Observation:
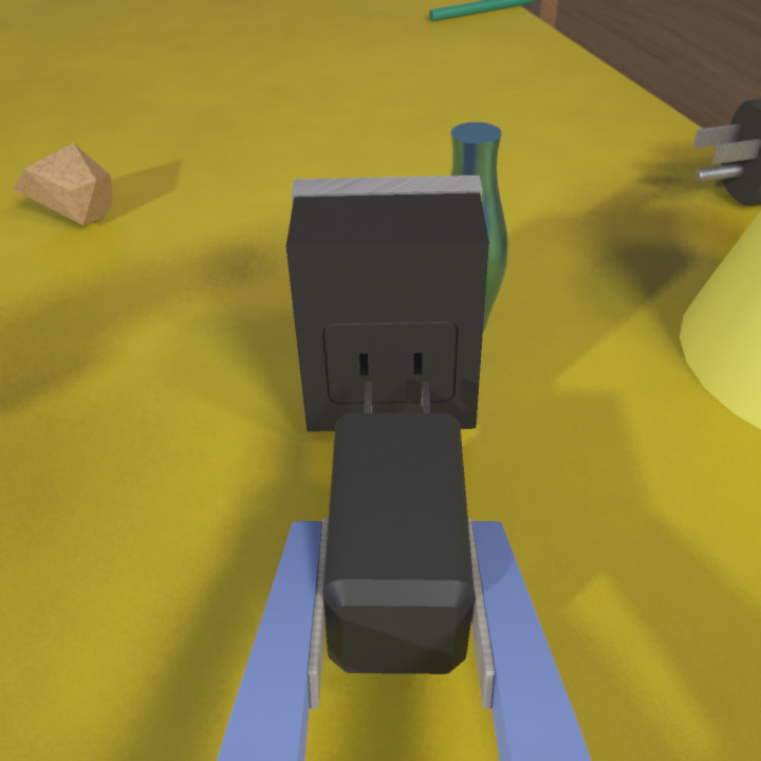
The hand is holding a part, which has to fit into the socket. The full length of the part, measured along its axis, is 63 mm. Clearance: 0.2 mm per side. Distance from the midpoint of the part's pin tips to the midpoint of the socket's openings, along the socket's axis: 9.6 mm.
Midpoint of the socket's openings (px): (390, 364)

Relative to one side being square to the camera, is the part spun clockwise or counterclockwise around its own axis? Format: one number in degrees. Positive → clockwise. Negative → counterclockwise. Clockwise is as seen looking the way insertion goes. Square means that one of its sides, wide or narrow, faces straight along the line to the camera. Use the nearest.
+0.9
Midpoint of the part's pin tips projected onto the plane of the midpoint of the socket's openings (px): (396, 363)
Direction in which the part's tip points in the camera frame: [0.01, -0.66, 0.75]

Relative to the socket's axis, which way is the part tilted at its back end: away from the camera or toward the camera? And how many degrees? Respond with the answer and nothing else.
0.9° away
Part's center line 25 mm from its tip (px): (397, 474)

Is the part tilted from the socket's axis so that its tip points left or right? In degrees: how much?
0.7° right

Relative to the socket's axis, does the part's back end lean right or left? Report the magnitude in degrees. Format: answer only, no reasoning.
0.7° left

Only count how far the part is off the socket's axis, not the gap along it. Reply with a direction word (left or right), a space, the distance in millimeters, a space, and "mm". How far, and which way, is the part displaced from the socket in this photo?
right 1.3 mm

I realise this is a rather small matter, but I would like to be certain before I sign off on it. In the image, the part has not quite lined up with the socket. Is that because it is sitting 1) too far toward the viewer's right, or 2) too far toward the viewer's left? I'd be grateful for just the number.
1
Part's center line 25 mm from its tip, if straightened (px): (398, 472)
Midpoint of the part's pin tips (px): (396, 391)
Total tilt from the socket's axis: 1.2°
